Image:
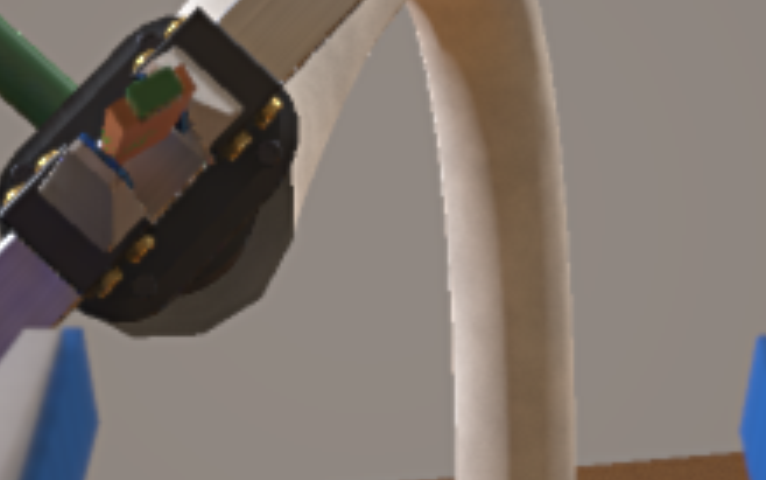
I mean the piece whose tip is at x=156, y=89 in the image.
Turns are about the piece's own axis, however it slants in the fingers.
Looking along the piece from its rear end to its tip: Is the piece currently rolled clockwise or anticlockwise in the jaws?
Anticlockwise
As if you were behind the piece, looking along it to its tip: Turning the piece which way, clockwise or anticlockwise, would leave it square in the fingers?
Clockwise
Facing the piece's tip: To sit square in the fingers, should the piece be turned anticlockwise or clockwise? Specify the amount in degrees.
Anticlockwise, 15.7°
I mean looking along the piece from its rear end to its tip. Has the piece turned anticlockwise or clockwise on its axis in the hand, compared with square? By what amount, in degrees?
Anticlockwise, 15.7°
